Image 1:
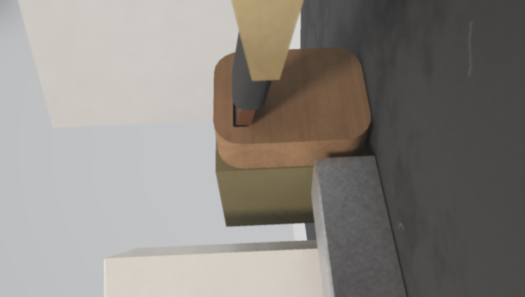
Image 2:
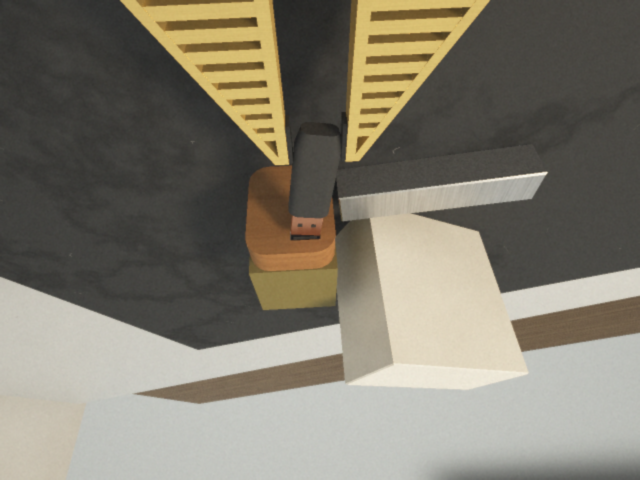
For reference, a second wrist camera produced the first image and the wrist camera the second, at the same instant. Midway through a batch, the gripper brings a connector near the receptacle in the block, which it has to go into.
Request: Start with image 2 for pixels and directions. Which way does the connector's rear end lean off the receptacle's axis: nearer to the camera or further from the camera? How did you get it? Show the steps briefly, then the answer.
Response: If it were straight, the connector would be seen about 34° from end-on
It's seen about 43° from end-on
Its rear end leans 43 - 34 = 9° further from the camera, so its tip points nearer to the camera
Answer: Further

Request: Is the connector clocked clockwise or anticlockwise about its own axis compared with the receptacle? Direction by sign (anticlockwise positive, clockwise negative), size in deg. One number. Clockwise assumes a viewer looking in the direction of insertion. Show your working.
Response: Across its tip, its midline runs from (290, 230) to (319, 231)
Matched to the receptacle, that would run from (290, 230) to (319, 231)
So it's rolled about 0°
Answer: 0

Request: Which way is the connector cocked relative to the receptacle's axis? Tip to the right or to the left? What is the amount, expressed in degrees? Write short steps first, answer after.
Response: Tip at (305, 231)
30 mm back along its center line: (313, 172)
If it were straight, that would be at (301, 181)
The difference has a component of 13.8 px to the right
At about 2.93 px/mm, that's 13.8 / 2.93 = 4.7 mm
Its rear end leans asin(4.7 / 30) = 9° that way, so its tip points to the left
Answer: Left, 9°

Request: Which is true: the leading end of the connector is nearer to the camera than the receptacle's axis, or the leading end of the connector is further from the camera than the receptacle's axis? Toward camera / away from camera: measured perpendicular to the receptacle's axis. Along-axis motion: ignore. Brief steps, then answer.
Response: Image 2: tip at (305, 231), receptacle at (305, 234)
Image 1: tip at (243, 107), receptacle at (240, 110)
Let g be the gap along the axis, d the offset away from image 2's camera, and s the offset to the right in image 2
s ≈ 0.1 mm
In image 2 it looks 1.5 mm out along the axis: 0.55 g + 0.84 d = 1.5
In image 1 it looks 0.9 mm across the axis (right is positive): 1.0 d - 0.02 s = 0.9
Solving: g = 1.3 mm, d = 0.9 mm
Answer: Further
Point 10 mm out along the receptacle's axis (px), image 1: (238, 89)
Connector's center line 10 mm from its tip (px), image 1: (247, 90)
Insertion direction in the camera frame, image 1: [0.02, 0.54, 0.84]
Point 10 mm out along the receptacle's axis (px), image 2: (304, 220)
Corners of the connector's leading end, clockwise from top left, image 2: (290, 226), (319, 227), (320, 235), (290, 234)
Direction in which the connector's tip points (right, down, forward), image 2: [-0.12, 0.67, 0.73]
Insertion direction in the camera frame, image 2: [0.02, 0.54, 0.84]
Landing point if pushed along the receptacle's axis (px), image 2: (305, 233)
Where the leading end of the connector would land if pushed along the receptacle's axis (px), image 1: (243, 110)

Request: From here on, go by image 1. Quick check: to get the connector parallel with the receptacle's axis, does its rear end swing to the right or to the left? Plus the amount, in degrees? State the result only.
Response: Left, 9°
